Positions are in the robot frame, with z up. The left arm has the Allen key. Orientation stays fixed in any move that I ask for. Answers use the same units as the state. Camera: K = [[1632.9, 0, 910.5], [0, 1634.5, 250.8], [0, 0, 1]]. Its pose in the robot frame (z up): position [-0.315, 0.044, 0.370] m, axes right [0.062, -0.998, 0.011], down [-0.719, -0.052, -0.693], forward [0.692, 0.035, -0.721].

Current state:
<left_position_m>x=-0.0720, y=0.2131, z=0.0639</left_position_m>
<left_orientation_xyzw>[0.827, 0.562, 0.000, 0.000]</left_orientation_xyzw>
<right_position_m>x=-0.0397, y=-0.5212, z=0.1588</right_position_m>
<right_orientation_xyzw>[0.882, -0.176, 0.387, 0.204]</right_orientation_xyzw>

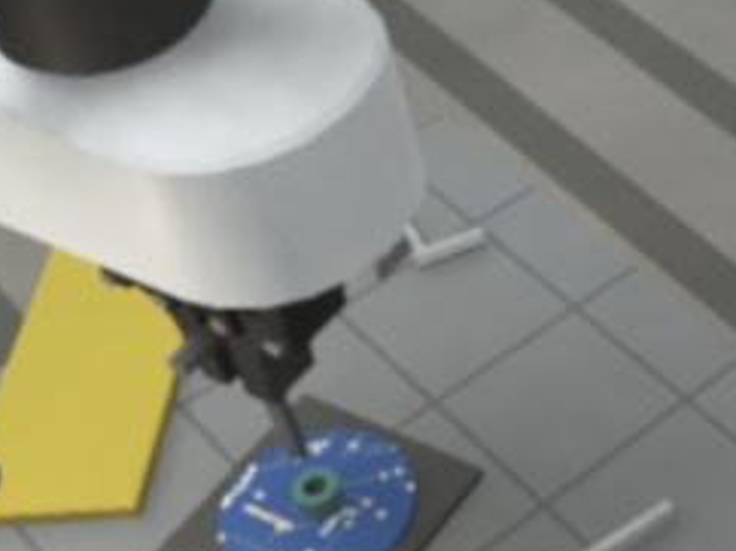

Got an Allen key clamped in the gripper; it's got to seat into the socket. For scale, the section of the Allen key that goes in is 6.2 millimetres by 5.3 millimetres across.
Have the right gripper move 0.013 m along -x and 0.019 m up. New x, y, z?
x=-0.0527, y=-0.5212, z=0.1778
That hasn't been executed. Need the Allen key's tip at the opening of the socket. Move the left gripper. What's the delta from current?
x=0.0006, y=-0.0003, z=-0.0149
